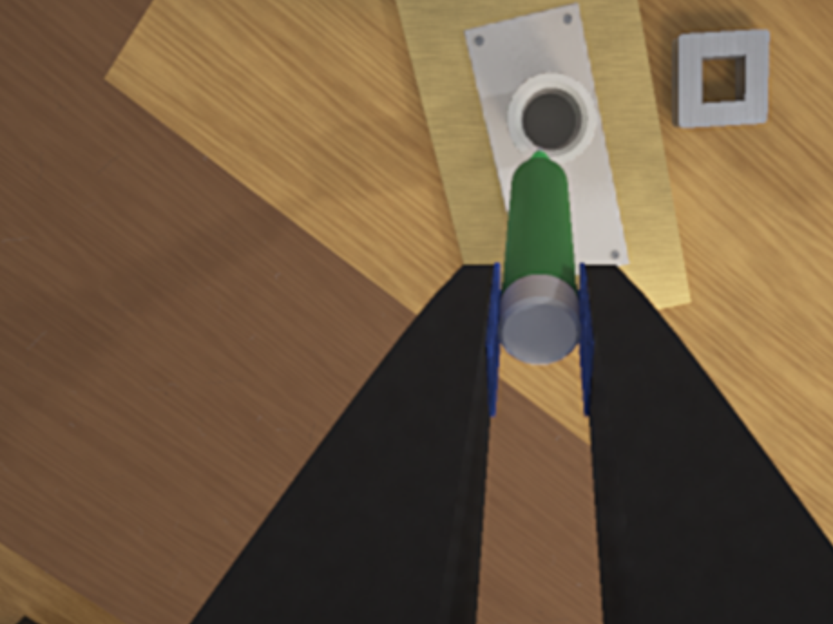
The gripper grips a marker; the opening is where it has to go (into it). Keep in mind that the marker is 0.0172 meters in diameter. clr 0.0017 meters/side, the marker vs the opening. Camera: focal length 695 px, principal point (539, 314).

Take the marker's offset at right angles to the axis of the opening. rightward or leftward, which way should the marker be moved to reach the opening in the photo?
rightward

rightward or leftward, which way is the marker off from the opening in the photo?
leftward

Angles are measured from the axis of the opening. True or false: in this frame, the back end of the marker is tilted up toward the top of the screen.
False

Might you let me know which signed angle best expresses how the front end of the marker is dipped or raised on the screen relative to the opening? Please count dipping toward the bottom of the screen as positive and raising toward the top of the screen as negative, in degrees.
-19°

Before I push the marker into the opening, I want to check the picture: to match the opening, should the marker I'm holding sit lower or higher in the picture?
higher

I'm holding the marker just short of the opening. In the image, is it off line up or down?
down

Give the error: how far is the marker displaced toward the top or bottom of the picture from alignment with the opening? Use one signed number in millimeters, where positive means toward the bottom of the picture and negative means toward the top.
+9.9 mm
